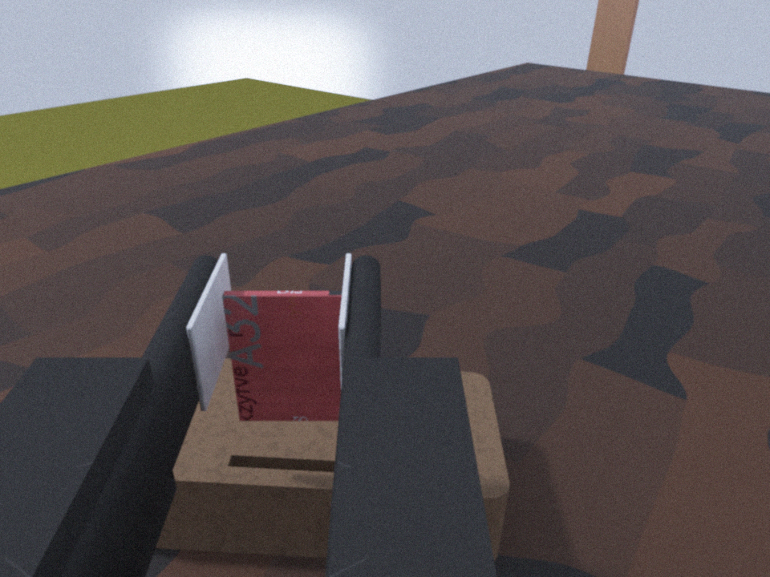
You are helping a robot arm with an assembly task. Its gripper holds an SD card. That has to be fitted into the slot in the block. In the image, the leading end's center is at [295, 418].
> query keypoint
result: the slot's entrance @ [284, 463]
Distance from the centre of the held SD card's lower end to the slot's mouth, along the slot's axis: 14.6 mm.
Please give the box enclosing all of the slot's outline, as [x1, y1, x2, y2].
[227, 454, 340, 472]

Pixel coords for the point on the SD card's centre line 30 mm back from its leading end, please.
[285, 301]

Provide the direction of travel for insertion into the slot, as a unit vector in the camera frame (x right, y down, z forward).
[-0.04, 0.89, 0.45]

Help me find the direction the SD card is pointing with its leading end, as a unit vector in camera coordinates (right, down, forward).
[0.00, 0.87, 0.49]

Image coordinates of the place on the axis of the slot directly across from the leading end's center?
[282, 413]

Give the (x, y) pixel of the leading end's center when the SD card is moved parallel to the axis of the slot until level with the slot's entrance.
[296, 469]

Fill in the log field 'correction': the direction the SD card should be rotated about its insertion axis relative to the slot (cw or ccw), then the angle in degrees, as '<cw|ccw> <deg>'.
cw 2

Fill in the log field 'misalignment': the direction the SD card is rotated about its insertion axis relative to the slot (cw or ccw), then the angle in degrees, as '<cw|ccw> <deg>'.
ccw 2

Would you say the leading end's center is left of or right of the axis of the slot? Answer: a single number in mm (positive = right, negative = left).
3

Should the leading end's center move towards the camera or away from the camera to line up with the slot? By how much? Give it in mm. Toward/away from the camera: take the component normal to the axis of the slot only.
Away, 2 mm

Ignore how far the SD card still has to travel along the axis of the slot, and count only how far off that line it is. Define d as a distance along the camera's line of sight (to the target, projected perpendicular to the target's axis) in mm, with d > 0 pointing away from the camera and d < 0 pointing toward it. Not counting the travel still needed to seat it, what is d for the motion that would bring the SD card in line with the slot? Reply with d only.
2

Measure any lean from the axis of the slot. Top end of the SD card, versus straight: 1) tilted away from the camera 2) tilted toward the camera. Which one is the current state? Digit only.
2

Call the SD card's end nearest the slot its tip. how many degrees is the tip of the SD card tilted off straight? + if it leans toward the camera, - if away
-2°

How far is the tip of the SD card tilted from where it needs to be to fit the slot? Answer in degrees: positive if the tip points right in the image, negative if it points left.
+3°

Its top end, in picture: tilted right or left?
left

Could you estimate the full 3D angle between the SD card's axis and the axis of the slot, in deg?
4°
